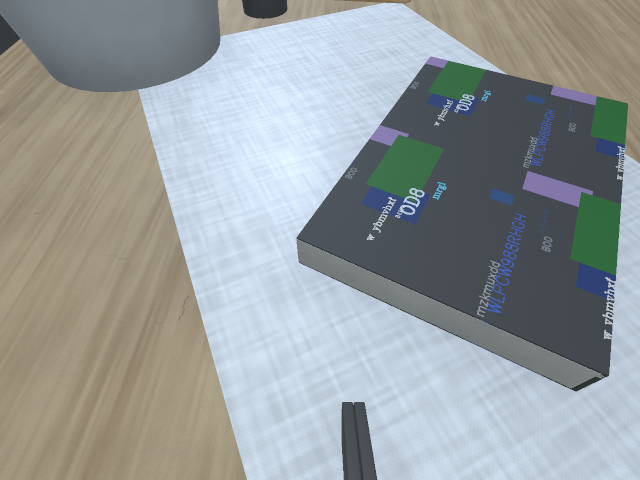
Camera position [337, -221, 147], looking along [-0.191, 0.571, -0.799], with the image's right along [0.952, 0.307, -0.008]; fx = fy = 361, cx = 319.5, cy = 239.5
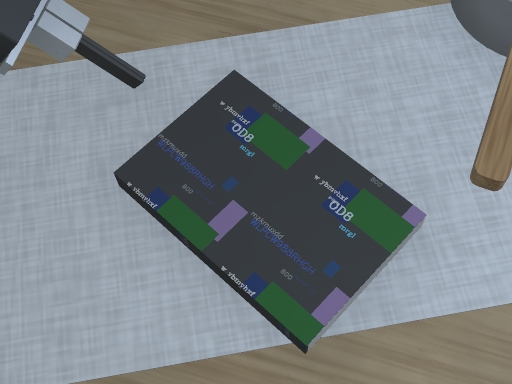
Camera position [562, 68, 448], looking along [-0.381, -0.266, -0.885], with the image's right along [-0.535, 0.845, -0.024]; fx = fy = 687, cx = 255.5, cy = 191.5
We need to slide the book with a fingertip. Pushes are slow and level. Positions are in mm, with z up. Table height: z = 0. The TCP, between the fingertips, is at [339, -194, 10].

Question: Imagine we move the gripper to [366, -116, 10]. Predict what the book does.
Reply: It slides along with almost no turn.

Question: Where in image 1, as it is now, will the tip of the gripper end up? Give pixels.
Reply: [455, 260]

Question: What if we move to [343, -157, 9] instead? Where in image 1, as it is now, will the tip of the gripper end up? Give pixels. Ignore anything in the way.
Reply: [386, 328]

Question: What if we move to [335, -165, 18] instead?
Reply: [365, 331]

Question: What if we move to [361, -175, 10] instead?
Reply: [425, 387]
